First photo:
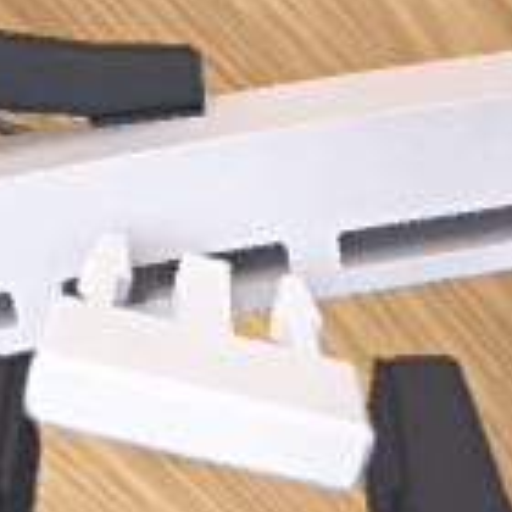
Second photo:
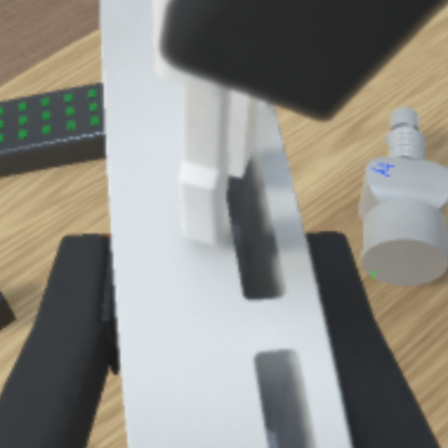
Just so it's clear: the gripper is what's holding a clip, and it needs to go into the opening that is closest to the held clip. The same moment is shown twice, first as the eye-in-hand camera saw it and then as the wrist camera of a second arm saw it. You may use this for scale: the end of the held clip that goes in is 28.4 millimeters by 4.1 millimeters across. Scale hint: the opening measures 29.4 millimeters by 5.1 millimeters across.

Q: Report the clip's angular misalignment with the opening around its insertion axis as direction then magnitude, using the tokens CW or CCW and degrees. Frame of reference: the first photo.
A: CW 25

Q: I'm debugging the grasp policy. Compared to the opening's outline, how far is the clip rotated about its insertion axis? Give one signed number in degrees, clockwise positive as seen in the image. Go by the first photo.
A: 25°

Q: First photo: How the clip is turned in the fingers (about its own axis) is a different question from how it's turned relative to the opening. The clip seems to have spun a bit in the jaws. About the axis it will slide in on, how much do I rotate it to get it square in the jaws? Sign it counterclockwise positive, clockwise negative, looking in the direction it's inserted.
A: 14°

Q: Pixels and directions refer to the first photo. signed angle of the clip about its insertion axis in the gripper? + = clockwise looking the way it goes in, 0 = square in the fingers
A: +14°

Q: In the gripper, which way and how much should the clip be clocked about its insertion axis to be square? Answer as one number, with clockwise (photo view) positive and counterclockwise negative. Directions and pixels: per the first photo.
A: -14°

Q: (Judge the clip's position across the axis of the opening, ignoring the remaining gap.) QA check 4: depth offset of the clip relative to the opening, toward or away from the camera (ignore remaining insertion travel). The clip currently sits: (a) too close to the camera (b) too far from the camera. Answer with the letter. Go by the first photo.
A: a

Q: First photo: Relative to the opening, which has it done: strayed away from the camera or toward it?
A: toward

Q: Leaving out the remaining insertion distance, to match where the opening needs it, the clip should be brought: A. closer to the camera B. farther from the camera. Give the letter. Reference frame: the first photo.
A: B

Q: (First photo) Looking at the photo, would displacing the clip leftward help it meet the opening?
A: Yes

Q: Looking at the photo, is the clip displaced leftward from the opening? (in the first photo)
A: No
